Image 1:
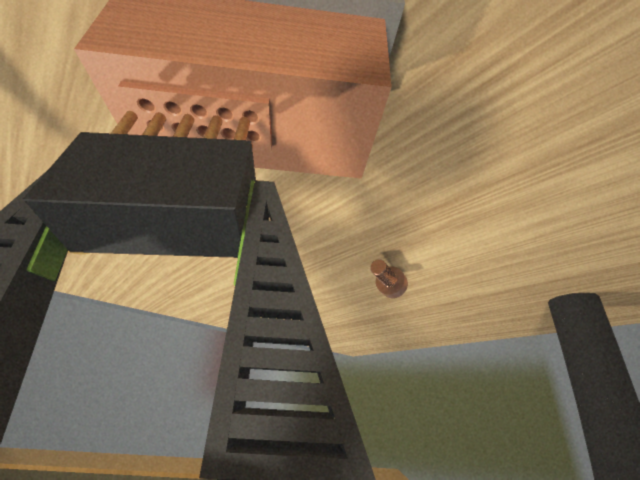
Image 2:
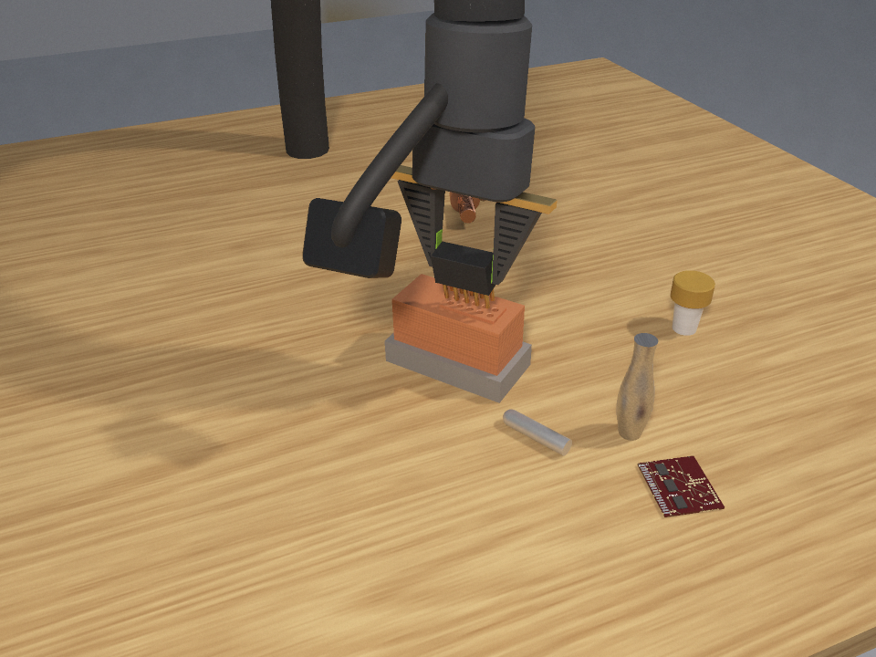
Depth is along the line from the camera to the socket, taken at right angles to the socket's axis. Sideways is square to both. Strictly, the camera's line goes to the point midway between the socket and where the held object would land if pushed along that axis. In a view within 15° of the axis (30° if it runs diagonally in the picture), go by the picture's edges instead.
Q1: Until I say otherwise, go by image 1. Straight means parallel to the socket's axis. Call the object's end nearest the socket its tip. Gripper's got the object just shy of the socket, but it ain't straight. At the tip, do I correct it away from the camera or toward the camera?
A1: Toward
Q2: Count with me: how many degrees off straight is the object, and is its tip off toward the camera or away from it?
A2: 10.6 degrees, away from the camera.
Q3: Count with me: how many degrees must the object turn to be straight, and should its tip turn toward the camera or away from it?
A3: 10.6 degrees, toward the camera.
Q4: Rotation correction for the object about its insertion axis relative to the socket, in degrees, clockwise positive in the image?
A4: +2.4
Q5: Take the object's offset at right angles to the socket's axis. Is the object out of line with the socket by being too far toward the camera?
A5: Yes
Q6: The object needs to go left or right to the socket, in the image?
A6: Right
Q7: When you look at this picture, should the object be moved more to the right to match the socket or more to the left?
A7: right
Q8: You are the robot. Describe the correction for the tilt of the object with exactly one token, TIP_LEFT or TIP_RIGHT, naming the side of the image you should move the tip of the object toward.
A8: TIP_LEFT
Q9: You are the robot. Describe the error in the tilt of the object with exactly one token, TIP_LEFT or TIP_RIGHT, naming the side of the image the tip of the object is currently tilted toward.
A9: TIP_RIGHT
